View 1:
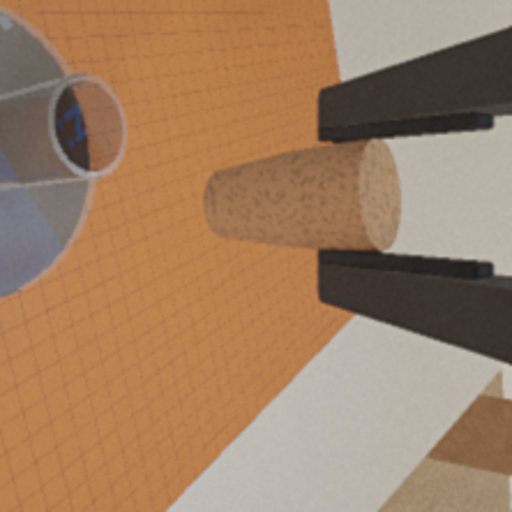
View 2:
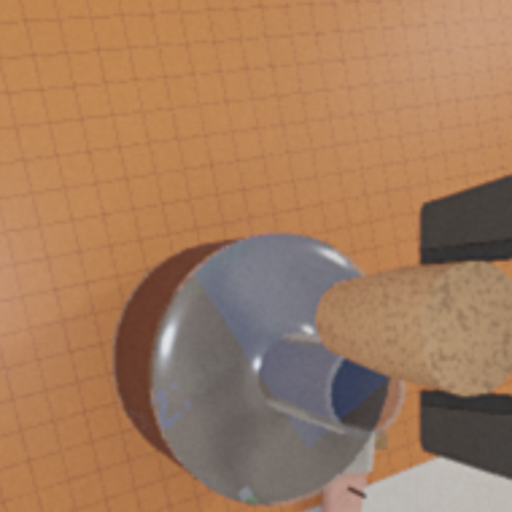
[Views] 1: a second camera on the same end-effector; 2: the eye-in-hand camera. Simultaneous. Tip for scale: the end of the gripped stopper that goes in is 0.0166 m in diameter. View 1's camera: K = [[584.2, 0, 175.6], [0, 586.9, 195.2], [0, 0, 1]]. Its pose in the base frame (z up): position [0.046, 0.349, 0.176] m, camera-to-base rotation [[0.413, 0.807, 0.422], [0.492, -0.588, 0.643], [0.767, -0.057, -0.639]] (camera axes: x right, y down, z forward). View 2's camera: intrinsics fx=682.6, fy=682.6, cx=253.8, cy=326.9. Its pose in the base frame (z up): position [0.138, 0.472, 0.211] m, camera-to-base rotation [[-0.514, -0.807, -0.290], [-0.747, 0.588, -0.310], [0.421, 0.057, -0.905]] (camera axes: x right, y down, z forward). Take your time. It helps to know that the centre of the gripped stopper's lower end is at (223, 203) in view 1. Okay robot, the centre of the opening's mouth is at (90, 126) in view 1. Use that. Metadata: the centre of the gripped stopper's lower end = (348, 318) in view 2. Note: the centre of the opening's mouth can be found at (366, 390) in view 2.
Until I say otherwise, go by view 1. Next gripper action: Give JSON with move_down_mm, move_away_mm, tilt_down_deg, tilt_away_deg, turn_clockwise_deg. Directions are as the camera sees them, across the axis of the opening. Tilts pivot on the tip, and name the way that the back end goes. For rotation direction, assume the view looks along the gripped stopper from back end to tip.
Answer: {"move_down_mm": -17.5, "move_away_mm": -14.5, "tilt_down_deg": 0, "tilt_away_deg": 0, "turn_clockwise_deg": 0}
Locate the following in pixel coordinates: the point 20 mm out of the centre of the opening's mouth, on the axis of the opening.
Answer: (171, 109)
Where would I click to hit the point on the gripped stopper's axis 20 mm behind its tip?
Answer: (322, 197)
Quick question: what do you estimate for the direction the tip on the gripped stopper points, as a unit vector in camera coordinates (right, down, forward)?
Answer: [-0.77, 0.06, 0.64]
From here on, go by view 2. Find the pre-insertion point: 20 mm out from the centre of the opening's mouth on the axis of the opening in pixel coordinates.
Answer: (430, 406)
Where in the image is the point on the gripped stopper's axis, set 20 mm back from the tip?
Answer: (425, 324)
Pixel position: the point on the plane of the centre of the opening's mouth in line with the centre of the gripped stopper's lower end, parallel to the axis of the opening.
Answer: (297, 314)
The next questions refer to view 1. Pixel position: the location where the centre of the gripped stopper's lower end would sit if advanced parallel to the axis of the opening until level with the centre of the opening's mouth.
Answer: (152, 207)
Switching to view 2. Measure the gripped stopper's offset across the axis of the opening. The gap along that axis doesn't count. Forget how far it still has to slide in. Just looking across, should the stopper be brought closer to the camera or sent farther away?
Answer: farther away
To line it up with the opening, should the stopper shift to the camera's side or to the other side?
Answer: the other side
